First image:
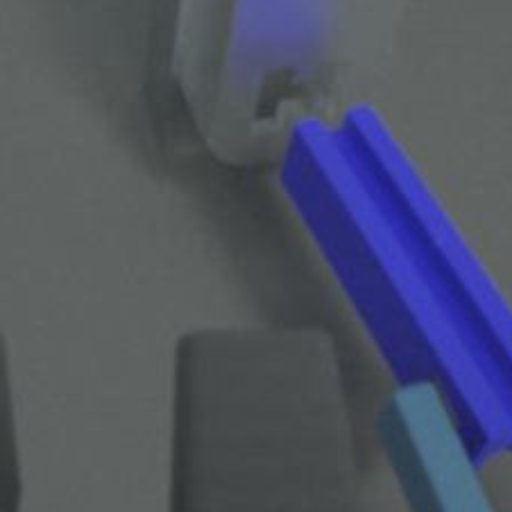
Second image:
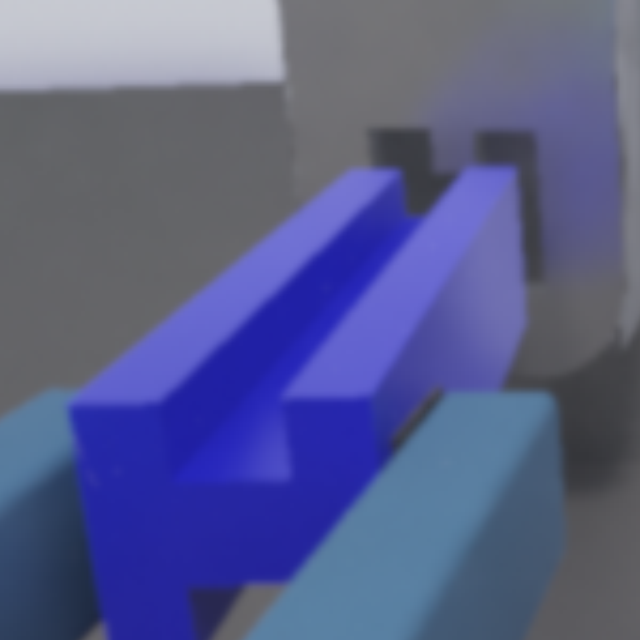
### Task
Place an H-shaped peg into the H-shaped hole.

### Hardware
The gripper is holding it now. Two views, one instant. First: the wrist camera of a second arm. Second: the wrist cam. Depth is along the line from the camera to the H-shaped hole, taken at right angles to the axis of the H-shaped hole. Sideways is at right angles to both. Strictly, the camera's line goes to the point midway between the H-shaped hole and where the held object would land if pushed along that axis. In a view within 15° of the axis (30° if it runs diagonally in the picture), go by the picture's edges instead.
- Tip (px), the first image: (323, 142)
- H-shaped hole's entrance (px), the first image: (299, 97)
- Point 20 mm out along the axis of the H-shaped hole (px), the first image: (323, 146)
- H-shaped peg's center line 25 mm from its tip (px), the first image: (363, 205)
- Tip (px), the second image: (440, 247)
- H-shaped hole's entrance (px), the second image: (457, 211)
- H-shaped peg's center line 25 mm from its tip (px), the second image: (410, 290)
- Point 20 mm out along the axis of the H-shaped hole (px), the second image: (422, 238)
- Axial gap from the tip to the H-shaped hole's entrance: 16.9 mm
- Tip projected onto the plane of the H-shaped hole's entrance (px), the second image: (469, 224)
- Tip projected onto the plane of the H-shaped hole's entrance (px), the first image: (303, 101)

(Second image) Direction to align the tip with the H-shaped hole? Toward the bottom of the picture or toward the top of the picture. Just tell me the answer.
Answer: Up

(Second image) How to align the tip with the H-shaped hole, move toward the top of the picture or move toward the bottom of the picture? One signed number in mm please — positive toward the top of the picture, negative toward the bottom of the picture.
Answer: 2.2

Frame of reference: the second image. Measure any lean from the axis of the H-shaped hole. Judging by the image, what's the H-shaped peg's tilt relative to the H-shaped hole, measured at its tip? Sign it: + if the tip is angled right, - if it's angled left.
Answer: -6°

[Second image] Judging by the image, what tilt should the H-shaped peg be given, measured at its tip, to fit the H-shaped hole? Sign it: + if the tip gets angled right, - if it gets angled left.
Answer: 6°

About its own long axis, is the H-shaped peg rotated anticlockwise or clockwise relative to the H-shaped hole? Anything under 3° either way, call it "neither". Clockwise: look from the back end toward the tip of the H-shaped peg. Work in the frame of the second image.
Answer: neither

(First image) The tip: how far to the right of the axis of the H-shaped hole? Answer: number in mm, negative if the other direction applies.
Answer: 0.5
